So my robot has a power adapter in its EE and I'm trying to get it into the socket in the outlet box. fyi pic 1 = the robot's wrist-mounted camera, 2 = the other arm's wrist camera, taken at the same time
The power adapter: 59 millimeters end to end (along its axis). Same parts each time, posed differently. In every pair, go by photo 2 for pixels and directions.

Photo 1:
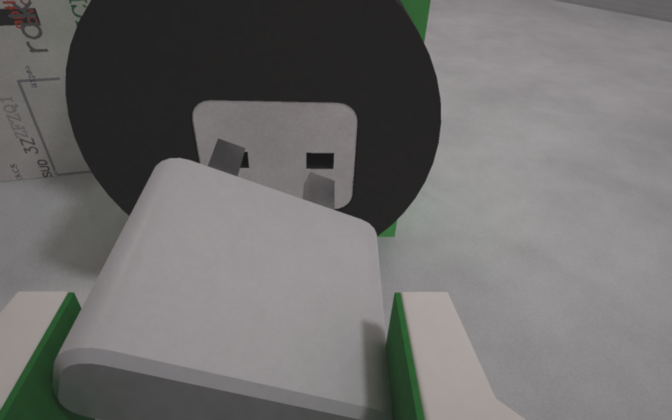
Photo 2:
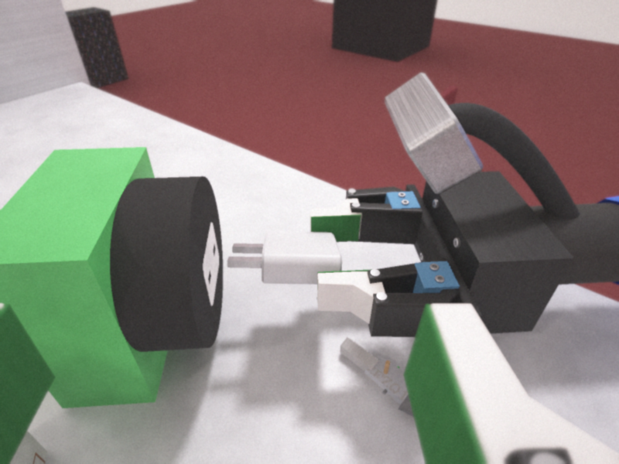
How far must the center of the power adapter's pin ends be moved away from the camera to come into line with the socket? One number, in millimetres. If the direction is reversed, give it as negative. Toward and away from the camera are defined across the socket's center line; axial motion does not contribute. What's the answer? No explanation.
3.0
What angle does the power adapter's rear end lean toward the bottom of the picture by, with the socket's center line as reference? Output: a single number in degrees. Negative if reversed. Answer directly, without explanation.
4
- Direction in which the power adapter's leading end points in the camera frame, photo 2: [-1.00, -0.03, -0.07]
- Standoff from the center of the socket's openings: 10.6 mm

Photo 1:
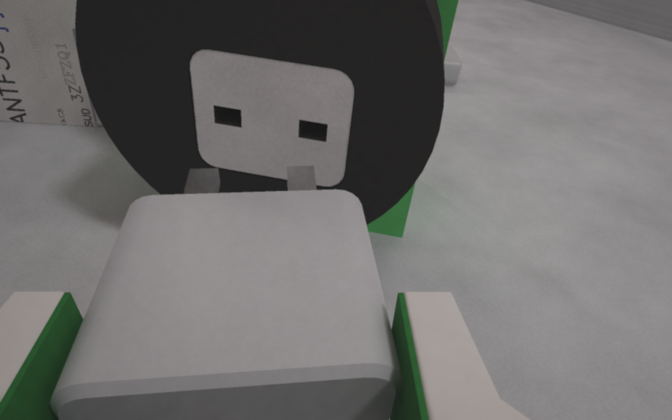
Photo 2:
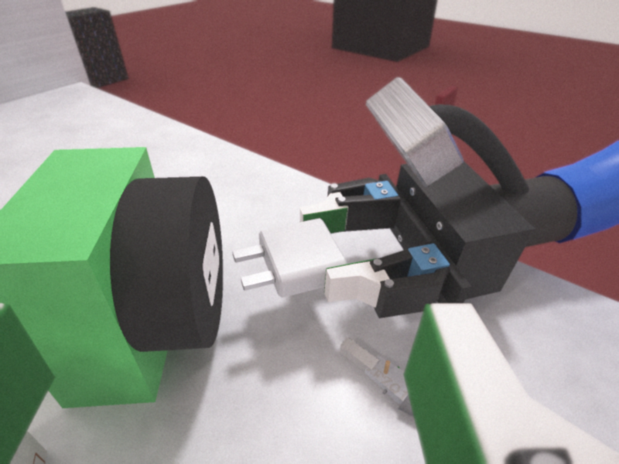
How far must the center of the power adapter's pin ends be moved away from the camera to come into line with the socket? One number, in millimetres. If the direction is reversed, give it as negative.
-4.6
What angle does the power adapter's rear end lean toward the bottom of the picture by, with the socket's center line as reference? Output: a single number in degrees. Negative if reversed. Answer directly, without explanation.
-10
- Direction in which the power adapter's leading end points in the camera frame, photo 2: [-0.94, 0.20, -0.29]
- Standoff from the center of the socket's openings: 13.3 mm

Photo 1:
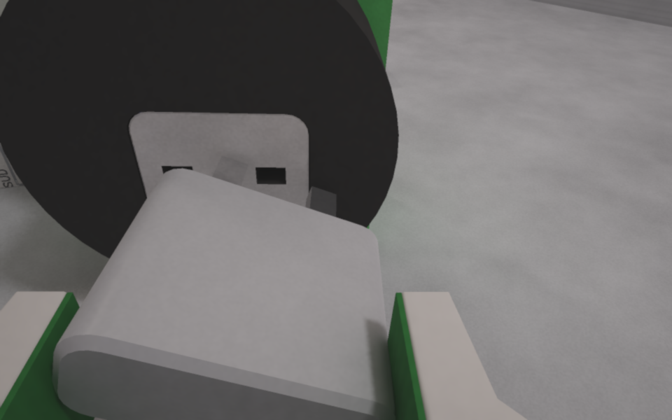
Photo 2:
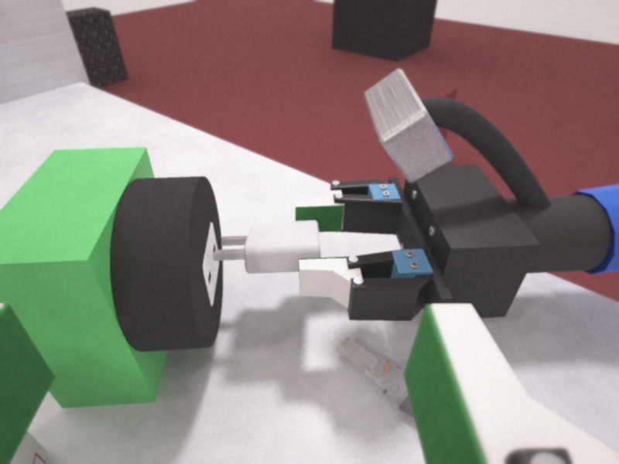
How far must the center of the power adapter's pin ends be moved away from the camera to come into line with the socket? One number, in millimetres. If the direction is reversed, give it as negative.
-9.7
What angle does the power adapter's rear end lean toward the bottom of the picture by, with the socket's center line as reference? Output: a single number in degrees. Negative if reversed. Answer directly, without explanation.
0
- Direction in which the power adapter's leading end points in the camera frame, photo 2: [-1.00, 0.04, -0.01]
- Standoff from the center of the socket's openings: 1.9 mm
